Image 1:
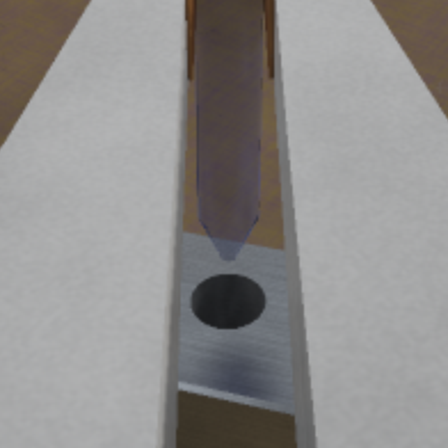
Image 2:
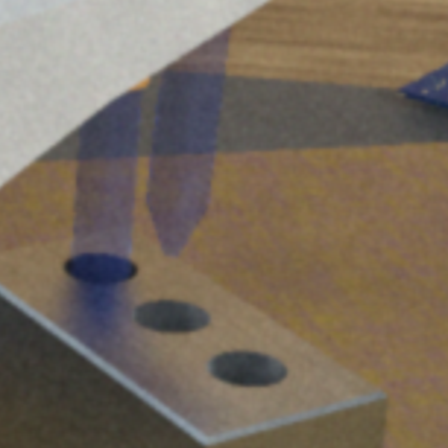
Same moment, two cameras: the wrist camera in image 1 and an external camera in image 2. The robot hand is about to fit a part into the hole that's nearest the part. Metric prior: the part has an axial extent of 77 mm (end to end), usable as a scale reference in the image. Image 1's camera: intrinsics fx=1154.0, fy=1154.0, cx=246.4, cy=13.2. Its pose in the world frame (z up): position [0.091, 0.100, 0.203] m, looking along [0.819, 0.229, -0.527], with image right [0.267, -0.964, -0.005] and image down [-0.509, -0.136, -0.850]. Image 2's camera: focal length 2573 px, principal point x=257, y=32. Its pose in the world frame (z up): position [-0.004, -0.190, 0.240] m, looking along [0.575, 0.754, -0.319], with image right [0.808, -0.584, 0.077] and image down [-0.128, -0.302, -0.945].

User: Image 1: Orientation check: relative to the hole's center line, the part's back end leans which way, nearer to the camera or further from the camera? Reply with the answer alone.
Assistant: further
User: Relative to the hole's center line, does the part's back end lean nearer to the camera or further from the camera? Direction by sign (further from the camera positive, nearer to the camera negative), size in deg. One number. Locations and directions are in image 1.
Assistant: 3
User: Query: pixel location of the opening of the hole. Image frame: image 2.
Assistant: x=170, y=316
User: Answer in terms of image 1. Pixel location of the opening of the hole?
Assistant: x=228, y=300
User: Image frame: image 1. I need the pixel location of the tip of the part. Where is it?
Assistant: x=228, y=256
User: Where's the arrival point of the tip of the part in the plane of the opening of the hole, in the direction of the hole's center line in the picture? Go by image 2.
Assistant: x=166, y=319
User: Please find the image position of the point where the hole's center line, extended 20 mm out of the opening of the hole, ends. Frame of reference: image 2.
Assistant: x=178, y=212
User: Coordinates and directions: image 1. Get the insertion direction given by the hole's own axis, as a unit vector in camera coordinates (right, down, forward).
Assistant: [0.00, 0.85, 0.53]
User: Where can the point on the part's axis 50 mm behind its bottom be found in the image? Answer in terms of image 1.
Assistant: x=229, y=7
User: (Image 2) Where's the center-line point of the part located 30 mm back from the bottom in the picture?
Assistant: x=190, y=92
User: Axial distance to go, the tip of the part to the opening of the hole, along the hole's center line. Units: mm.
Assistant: 12.5 mm
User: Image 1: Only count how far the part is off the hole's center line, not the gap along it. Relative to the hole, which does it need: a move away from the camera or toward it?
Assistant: away
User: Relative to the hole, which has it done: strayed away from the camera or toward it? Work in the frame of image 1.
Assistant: toward
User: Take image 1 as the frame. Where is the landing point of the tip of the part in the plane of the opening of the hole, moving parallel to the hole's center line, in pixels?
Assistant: x=229, y=307
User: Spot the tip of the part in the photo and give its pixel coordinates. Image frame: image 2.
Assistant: x=171, y=254
